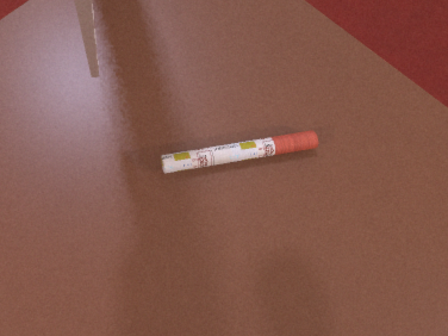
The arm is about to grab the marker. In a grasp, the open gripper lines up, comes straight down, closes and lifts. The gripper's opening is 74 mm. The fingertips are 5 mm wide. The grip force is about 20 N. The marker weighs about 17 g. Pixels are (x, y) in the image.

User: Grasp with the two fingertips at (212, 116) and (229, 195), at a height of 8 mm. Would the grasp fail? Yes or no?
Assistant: No
